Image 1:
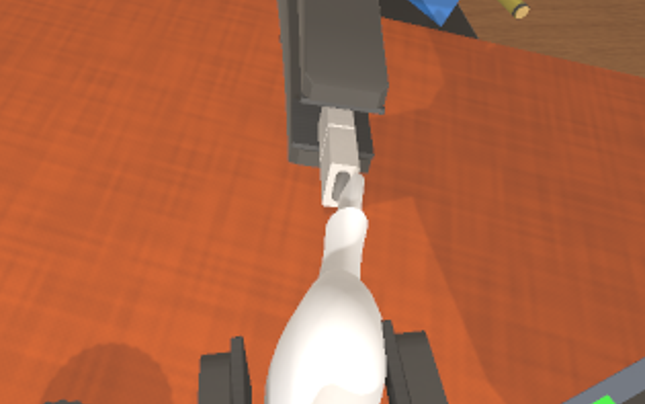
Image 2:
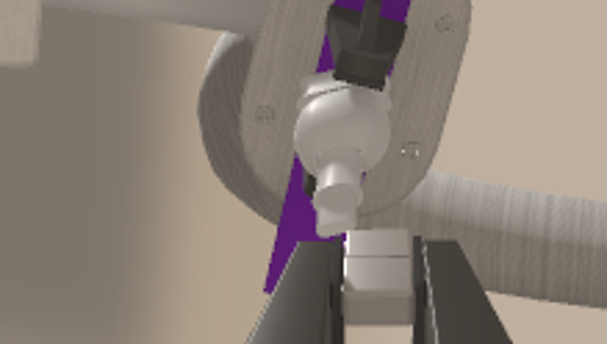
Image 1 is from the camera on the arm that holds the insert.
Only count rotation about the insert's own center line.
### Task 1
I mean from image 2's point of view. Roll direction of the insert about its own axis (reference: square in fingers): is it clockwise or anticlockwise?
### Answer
Anticlockwise

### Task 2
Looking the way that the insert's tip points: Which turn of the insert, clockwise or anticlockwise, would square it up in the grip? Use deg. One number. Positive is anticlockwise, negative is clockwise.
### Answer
30

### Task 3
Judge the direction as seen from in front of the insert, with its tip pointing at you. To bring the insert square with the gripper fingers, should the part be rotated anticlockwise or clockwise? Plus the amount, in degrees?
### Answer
Clockwise, 30°
